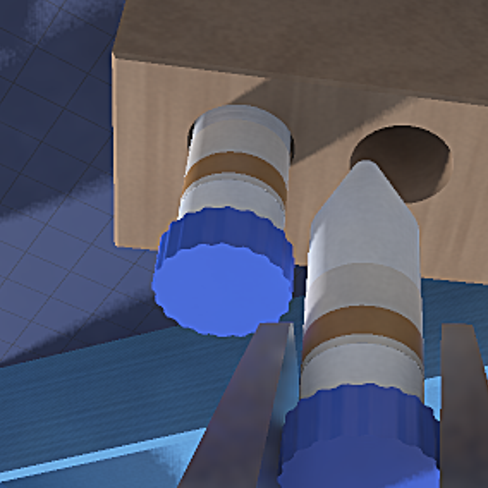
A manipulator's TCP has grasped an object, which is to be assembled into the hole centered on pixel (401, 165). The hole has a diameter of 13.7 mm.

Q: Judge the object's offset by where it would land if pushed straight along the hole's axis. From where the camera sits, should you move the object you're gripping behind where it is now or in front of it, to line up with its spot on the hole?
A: Behind

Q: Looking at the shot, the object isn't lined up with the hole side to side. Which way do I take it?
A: Right

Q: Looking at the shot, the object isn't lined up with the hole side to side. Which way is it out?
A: Left
